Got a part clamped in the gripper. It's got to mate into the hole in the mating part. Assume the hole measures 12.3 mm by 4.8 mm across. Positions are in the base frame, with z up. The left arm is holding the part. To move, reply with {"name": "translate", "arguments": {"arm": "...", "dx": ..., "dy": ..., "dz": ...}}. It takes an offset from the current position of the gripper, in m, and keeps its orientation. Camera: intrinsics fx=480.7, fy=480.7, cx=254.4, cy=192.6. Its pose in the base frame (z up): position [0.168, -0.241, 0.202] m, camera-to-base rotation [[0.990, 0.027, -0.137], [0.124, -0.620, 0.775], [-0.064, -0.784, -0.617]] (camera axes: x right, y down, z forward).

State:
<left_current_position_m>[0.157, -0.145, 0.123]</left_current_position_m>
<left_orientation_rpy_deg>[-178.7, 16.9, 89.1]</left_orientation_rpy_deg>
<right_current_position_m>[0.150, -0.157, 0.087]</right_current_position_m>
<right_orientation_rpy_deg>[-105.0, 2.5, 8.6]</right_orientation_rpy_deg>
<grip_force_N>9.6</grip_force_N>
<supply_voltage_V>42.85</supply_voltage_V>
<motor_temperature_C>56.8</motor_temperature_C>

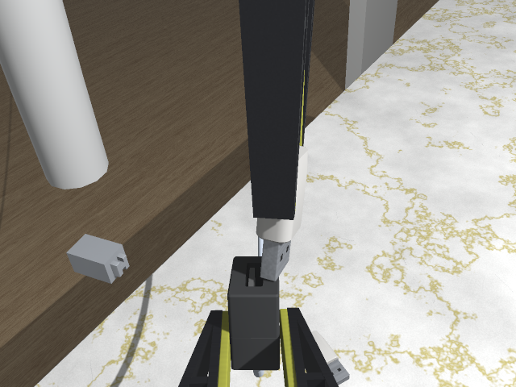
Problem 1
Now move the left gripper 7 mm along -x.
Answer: {"name": "translate", "arguments": {"arm": "left", "dx": -0.007, "dy": 0.000, "dz": 0.000}}

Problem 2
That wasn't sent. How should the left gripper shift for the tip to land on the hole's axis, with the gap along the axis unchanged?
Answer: {"name": "translate", "arguments": {"arm": "left", "dx": -0.005, "dy": -0.002, "dz": 0.001}}
